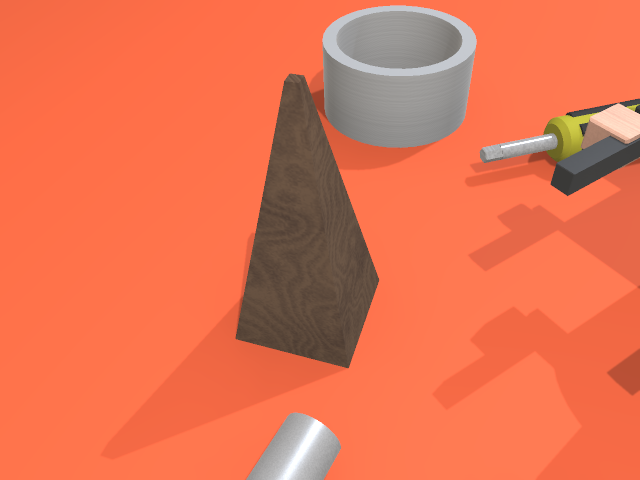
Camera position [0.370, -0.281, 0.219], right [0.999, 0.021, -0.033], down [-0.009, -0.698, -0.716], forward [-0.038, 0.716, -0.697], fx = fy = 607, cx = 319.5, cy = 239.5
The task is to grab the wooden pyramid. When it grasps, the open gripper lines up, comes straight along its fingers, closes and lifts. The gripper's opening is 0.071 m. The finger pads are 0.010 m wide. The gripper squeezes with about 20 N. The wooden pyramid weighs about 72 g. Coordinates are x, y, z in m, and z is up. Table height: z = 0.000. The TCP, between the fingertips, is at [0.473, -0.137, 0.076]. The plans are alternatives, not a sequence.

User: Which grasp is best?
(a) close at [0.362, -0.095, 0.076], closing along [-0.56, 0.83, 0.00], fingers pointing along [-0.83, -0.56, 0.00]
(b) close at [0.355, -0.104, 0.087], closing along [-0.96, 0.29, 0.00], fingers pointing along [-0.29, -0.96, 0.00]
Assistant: (b)
